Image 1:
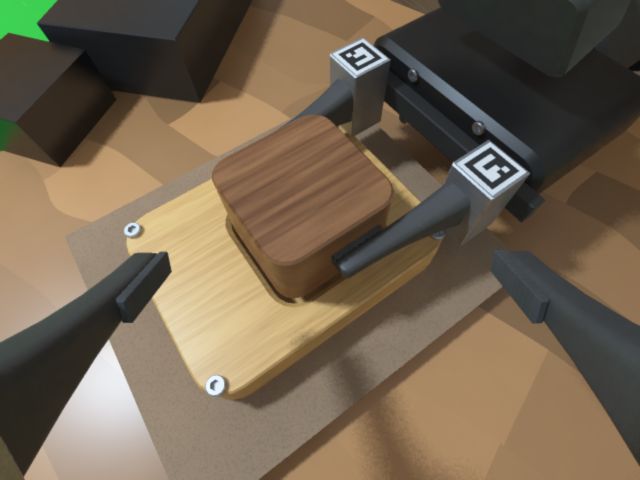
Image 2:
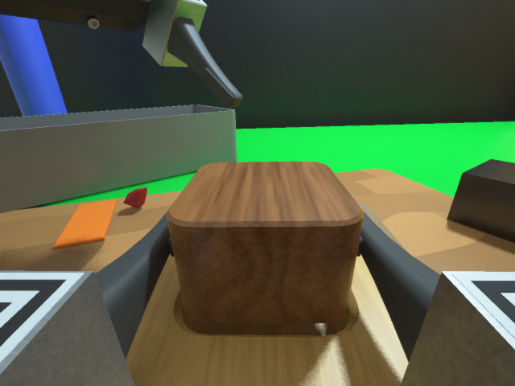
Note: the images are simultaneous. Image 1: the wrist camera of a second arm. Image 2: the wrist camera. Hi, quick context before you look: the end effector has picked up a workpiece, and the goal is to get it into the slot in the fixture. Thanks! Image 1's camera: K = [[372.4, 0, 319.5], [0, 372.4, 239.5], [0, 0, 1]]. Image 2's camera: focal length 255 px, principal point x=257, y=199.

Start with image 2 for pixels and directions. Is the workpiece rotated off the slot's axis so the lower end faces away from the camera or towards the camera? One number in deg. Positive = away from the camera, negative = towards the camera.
0
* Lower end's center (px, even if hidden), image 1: x=306, y=227
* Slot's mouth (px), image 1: x=306, y=227
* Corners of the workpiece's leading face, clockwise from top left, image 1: x=228, y=216, x=320, y=163, x=387, y=238, x=289, y=304
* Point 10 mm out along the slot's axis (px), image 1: x=304, y=214
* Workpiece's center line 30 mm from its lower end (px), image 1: x=300, y=181
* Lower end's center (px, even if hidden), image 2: x=264, y=266
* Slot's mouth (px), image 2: x=264, y=267
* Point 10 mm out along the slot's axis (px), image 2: x=264, y=243
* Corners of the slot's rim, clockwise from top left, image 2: x=208, y=229, x=321, y=229, x=361, y=330, x=171, y=329
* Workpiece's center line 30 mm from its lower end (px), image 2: x=264, y=185
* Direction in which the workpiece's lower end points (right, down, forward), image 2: [0.02, 0.91, 0.42]
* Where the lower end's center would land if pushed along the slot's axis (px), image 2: x=264, y=267
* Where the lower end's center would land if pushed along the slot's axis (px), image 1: x=306, y=227
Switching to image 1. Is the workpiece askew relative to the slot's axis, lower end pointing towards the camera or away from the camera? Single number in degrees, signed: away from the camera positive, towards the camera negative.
0
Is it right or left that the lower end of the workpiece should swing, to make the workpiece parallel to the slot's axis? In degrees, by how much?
0°
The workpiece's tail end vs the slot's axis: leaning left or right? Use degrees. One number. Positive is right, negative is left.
0
